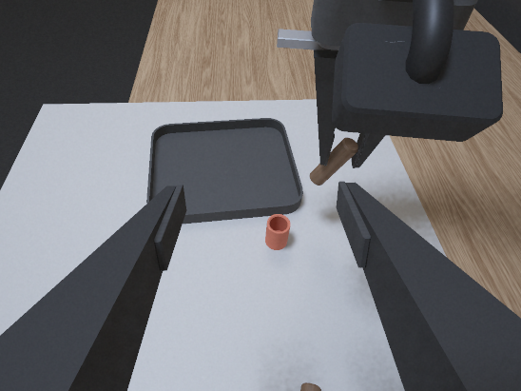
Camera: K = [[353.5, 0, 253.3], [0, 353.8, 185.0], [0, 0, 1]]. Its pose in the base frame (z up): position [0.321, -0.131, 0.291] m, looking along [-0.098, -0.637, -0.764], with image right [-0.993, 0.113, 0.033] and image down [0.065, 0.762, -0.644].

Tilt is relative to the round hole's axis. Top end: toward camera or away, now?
toward

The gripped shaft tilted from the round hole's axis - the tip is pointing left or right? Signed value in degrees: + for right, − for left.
-22

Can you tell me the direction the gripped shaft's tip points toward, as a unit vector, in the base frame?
[0.33, -0.17, -0.93]

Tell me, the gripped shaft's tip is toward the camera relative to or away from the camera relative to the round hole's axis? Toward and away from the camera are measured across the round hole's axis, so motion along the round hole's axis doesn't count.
away

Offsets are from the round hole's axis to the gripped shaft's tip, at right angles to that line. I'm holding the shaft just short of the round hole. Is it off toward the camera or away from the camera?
It's off away from the camera.

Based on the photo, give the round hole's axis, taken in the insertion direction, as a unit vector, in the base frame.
[0.00, 0.00, -1.00]

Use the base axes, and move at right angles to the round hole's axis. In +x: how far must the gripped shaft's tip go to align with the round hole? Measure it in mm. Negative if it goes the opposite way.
32.6

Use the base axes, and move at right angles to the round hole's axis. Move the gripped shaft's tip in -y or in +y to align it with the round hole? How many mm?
+y, 19.7 mm
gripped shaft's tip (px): (316, 179)
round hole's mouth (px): (278, 223)
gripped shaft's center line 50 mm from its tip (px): (350, 145)
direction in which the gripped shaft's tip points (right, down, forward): [-0.38, 0.49, 0.78]
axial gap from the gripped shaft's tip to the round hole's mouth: 34.4 mm
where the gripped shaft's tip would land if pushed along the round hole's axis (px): (309, 203)
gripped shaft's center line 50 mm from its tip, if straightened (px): (327, 135)
